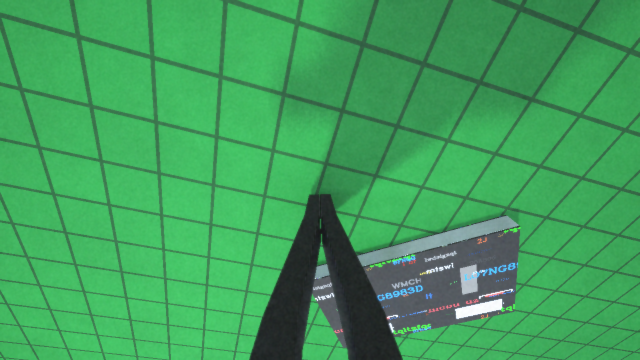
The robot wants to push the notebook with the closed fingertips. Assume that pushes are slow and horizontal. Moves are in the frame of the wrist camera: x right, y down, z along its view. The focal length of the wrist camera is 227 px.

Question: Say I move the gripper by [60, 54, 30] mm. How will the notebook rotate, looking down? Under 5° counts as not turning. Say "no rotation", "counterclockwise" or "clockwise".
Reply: no rotation

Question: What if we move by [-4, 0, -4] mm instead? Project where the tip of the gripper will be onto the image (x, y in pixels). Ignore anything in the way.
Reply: [314, 208]
